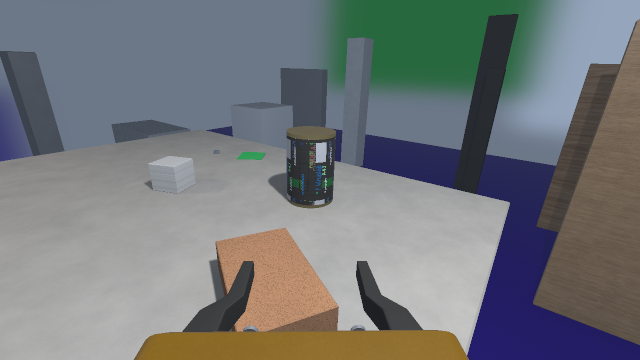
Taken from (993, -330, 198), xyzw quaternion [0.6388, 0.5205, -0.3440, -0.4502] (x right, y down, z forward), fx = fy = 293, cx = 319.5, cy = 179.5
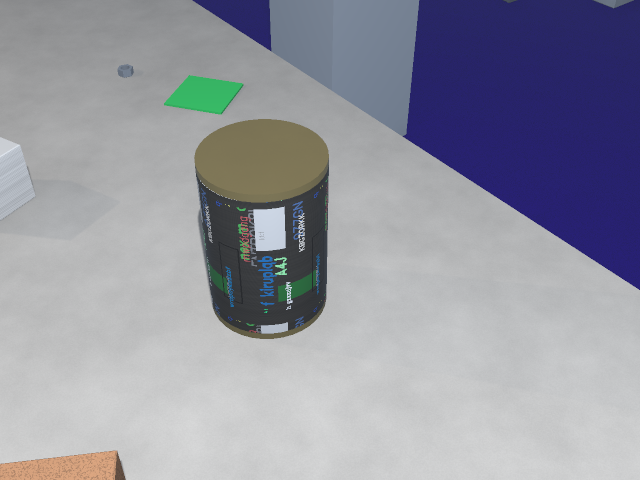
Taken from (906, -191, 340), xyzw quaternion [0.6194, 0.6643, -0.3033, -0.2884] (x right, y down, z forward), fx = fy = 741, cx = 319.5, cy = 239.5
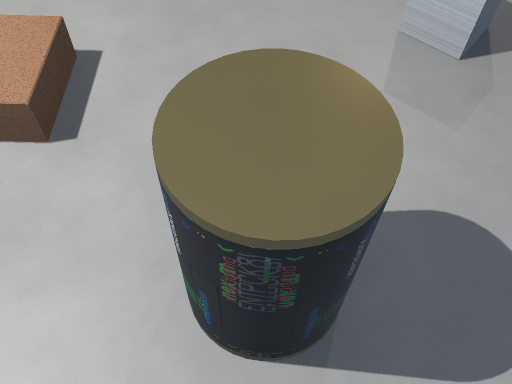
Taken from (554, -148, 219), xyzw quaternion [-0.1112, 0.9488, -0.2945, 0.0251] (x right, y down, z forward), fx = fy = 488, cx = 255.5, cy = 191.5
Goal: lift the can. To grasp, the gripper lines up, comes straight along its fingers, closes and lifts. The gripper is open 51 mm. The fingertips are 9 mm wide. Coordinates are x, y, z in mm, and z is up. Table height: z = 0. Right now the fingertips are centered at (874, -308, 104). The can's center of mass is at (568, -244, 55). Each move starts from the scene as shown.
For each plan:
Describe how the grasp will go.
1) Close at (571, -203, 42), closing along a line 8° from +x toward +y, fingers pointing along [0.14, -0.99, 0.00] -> The fingers miss it, and close on air.
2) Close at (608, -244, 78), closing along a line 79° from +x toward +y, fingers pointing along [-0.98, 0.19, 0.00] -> The fingers miss it, and close on air.
